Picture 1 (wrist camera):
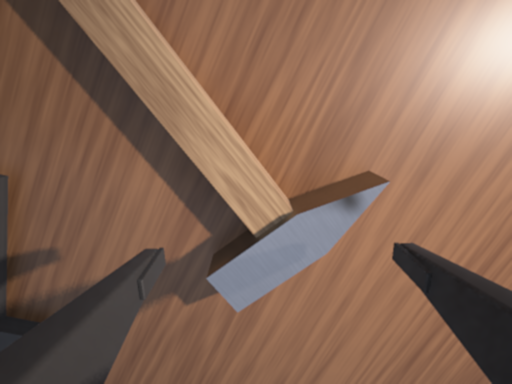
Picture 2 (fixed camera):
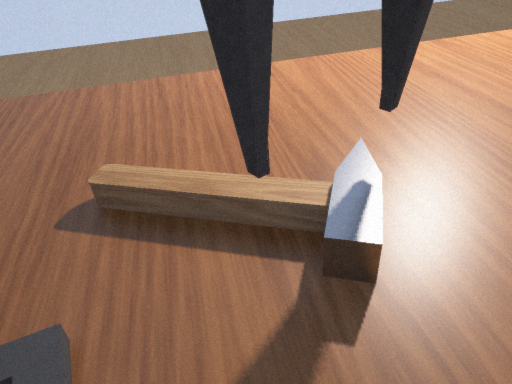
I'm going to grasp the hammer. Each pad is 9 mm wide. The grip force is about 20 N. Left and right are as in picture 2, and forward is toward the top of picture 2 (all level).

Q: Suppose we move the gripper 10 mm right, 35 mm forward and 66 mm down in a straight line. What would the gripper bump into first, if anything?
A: The hammer
